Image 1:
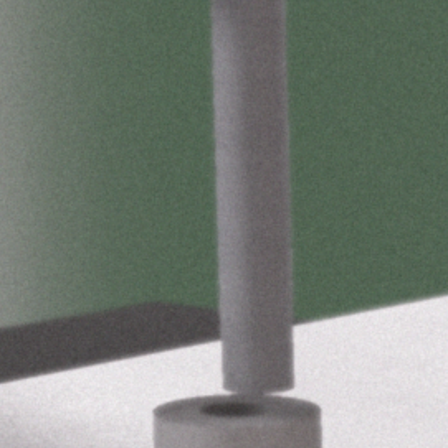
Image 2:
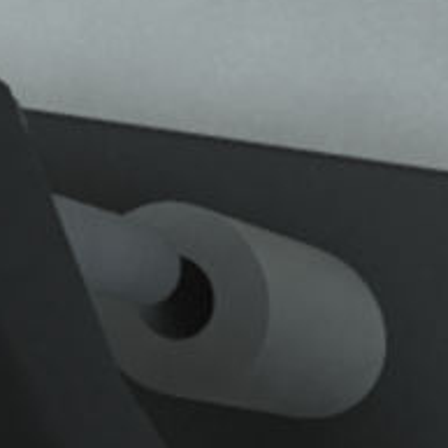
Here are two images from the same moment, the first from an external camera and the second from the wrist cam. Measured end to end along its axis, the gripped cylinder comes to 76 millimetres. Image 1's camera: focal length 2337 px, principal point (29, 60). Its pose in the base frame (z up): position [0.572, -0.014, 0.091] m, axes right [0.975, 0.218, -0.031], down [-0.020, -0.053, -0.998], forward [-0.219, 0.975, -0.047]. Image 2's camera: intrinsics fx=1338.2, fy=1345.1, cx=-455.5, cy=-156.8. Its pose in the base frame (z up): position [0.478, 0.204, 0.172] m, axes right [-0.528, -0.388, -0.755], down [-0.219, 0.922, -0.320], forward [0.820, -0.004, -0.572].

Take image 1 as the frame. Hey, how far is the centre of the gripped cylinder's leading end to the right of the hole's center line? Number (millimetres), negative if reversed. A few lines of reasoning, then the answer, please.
Tip at (258, 387), hole at (236, 410)
Gap along the axis ≈ 2.7 mm
Pushed straight in, it lands at (259, 413)
Its miss has a component of 22.6 px to the right
Scale that way ≈ 9.96 px/mm
Offset = 22.6 / 9.96 = 2.3 mm
Answer: +2.3

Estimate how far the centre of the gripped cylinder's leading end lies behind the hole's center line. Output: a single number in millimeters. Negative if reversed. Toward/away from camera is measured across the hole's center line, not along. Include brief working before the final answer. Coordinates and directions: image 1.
Image 1: tip at (258, 387), hole at (236, 410)
Image 2: tip at (141, 263), hole at (173, 296)
Let g be the gap along the axis, d the offset away from image 1's camera, and s the offset to the right in image 1
s ≈ 2.3 mm
In image 1 it looks 2.2 mm out along the axis: 0.98 g + 0.2 d = 2.2
In image 2 it looks -2.1 mm across the axis (down is positive): 0.99 d - 0.11 s = -2.1
Solving: g = 2.6 mm, d = -1.9 mm
Answer: -1.9

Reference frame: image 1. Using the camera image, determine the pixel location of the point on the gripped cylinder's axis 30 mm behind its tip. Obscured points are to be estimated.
(250, 89)

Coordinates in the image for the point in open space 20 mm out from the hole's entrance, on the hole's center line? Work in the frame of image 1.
(231, 214)

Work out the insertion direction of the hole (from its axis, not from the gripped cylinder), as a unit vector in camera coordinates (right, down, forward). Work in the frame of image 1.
[0.03, 1.00, 0.05]

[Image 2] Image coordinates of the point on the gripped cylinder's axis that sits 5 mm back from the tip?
(113, 256)

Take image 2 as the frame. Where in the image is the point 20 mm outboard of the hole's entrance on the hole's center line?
(57, 265)

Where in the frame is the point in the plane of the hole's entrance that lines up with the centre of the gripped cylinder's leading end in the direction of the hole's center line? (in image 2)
(155, 267)

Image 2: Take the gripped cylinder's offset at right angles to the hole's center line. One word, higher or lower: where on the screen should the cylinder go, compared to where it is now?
lower
